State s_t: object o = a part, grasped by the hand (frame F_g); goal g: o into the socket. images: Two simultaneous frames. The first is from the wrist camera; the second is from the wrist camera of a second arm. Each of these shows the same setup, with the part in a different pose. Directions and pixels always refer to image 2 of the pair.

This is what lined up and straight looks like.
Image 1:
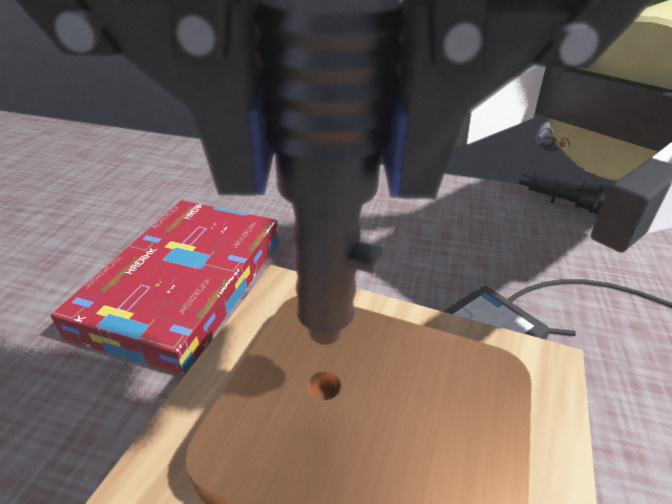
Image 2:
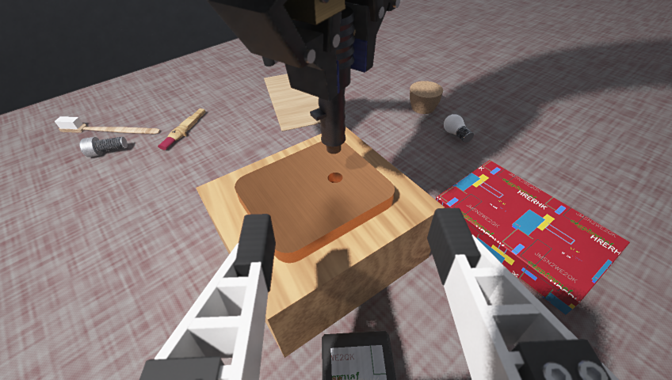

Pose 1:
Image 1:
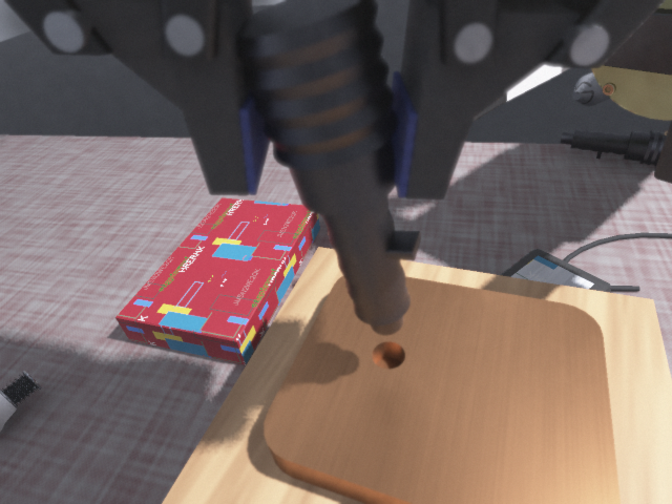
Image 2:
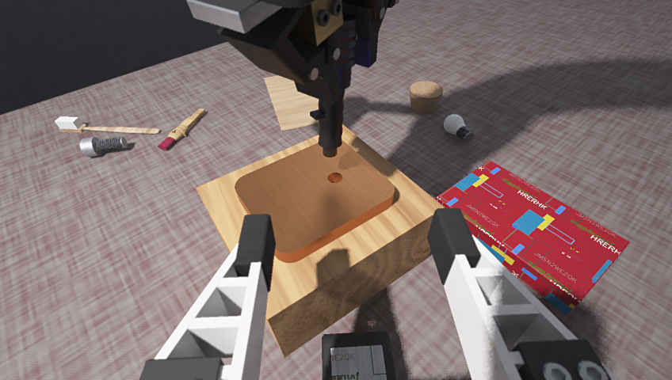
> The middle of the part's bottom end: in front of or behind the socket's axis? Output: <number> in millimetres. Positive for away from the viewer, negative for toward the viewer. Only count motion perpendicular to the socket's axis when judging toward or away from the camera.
2.1
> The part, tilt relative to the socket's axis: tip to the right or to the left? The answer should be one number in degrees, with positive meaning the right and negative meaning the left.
-4
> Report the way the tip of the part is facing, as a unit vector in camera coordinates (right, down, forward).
[-0.04, 0.78, 0.62]
